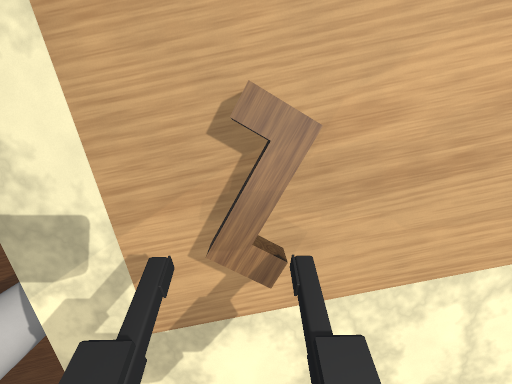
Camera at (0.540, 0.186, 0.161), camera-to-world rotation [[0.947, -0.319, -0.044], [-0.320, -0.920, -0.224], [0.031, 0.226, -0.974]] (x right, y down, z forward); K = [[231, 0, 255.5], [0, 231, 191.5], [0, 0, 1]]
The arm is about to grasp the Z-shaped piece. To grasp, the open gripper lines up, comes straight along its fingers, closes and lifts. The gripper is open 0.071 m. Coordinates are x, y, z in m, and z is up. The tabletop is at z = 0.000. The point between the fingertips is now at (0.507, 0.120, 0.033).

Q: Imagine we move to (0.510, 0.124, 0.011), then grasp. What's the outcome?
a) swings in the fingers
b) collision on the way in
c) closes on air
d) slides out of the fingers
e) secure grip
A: e

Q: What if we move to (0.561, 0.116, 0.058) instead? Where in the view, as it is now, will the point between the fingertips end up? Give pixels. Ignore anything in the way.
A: (334, 261)

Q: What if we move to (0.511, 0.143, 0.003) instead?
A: (228, 210)
